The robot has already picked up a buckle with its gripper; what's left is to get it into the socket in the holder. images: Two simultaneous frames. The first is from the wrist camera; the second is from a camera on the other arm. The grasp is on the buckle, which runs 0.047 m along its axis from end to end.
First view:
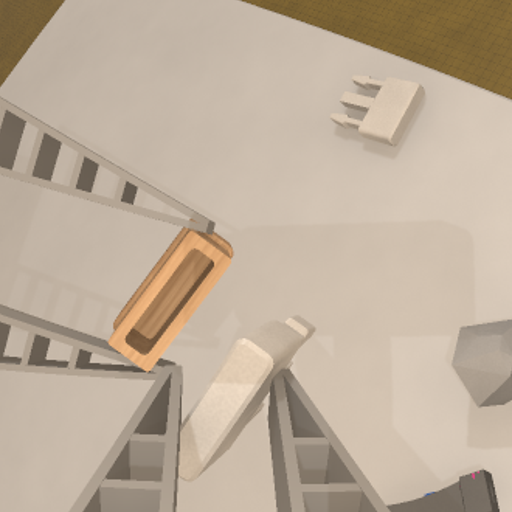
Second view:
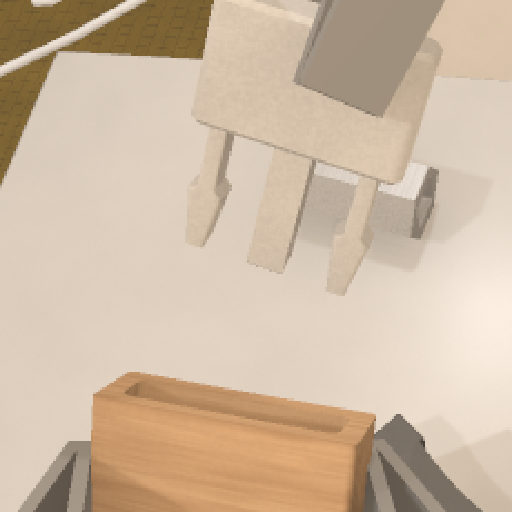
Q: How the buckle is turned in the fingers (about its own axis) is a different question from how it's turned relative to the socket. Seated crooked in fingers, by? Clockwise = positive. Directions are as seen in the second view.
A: +30.4°
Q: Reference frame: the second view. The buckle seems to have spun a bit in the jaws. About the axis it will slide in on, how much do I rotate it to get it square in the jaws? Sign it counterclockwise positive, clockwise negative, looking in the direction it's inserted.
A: 30.4°
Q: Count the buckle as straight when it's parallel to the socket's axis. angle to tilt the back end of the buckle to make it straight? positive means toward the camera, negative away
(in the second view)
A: -20.9°
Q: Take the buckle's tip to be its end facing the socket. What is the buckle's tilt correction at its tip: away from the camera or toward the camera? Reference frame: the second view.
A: The tip needs 20.9° toward the camera.
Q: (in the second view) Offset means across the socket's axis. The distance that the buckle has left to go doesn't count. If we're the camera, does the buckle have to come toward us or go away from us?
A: toward us
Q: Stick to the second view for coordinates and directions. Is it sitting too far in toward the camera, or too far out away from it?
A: Too far out away from it
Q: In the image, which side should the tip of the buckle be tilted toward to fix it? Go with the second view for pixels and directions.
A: Right
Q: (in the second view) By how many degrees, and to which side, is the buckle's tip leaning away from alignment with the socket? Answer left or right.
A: 8.2 degrees, left
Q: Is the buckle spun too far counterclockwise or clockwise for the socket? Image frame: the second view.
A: Counterclockwise
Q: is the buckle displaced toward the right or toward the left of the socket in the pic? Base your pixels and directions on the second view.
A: toward the right
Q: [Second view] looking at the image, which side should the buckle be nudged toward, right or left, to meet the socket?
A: left
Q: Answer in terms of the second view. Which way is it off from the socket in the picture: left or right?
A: Right
